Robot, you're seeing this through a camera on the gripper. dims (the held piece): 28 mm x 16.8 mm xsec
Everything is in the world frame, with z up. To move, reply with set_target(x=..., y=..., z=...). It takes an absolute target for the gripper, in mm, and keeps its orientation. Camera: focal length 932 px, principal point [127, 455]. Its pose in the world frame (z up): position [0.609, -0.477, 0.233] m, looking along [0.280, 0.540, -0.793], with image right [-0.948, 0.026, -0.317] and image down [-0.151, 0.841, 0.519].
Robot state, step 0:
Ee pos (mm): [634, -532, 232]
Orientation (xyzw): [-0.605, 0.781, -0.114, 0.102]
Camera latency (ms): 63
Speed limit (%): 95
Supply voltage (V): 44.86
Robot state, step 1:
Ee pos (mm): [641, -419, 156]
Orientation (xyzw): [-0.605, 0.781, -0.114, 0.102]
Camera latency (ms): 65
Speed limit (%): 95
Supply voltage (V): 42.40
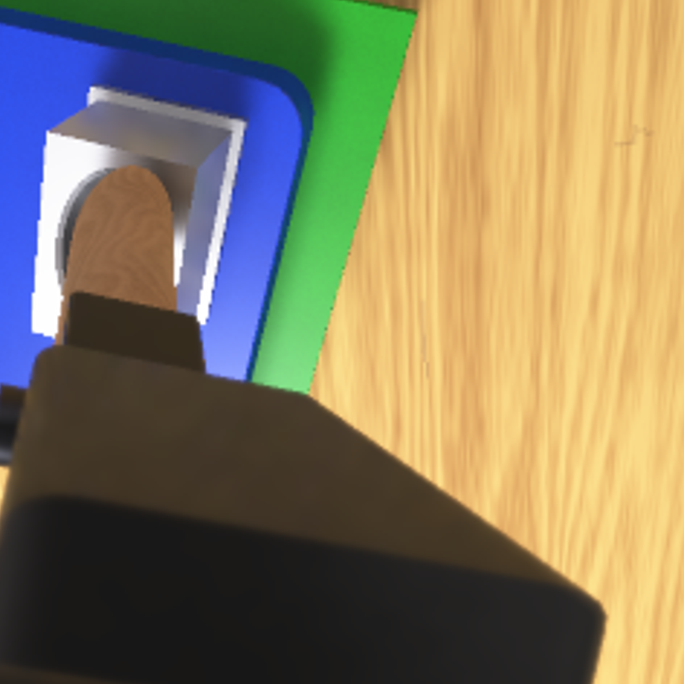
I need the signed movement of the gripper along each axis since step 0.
[7, 113, -76]
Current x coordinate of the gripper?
641
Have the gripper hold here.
set_target(x=641, y=-419, z=156)
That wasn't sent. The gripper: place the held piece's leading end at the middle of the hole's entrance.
set_target(x=645, y=-415, z=151)
